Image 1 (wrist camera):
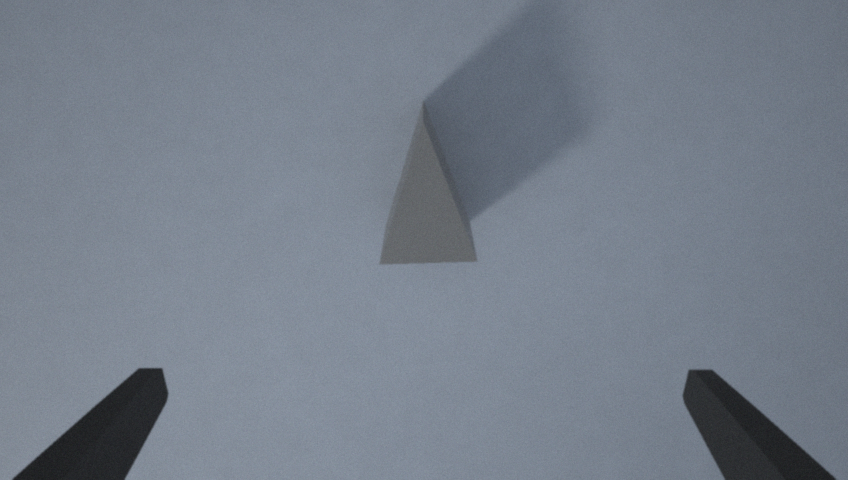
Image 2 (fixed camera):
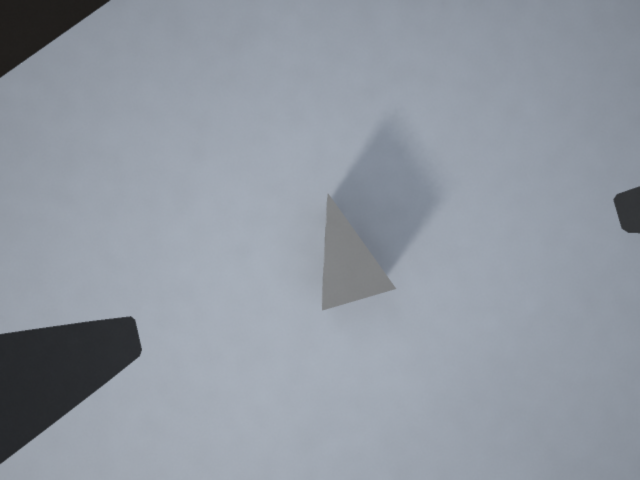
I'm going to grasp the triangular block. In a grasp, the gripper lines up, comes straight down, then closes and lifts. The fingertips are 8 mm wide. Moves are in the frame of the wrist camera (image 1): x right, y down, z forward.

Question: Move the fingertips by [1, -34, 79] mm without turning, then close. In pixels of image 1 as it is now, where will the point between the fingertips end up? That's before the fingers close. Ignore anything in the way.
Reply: [428, 226]

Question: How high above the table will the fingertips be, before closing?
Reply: 39 mm

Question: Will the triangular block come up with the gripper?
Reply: No.

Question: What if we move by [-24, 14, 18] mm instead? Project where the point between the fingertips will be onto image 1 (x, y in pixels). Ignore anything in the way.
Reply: [325, 422]

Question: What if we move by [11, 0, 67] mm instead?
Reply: [458, 328]
